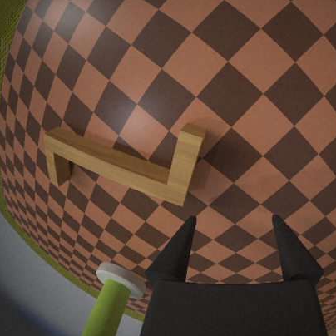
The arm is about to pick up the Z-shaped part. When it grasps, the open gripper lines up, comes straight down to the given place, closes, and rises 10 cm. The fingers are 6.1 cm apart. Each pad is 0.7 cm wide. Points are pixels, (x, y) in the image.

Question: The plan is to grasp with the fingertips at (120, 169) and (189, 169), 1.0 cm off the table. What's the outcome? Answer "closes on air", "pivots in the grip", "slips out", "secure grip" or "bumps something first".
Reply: bumps something first
